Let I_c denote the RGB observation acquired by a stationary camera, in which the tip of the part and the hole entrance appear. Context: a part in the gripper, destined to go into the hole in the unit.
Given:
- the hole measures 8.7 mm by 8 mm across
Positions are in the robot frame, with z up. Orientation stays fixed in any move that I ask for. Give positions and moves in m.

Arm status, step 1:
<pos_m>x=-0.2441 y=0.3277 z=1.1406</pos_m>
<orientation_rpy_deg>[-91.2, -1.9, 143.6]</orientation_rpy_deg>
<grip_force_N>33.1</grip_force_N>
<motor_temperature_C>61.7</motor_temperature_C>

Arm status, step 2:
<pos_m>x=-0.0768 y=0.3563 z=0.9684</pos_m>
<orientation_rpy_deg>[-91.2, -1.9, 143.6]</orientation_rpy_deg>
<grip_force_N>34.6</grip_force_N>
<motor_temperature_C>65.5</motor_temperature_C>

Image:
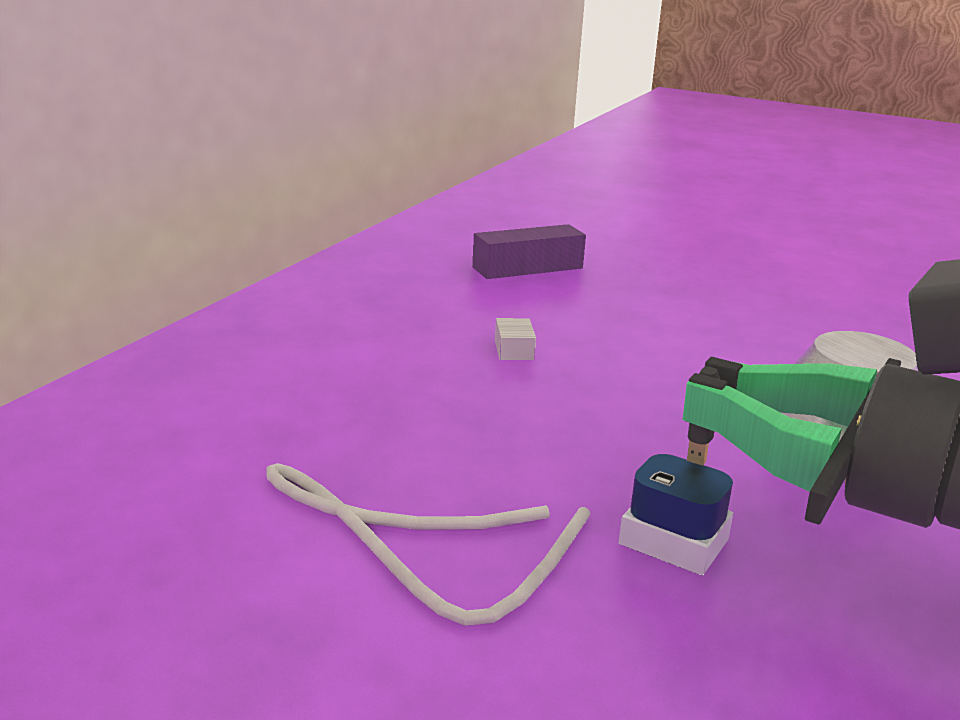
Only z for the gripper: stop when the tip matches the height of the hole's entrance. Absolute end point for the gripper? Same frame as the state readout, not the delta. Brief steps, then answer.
Now at x=-0.0768 y=0.3563 z=0.9684
Move by x=0.0000 y=0.0000 z=-0.0021
x: -0.0768 + 0.0000 = -0.0768
y: 0.3563 + 0.0000 = 0.3563
z: 0.9684 - 0.0021 = 0.9663
So: x=-0.0768 y=0.3563 z=0.9663
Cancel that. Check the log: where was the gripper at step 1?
x=-0.2441 y=0.3277 z=1.1406
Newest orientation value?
[-91.2, -1.9, 143.6]
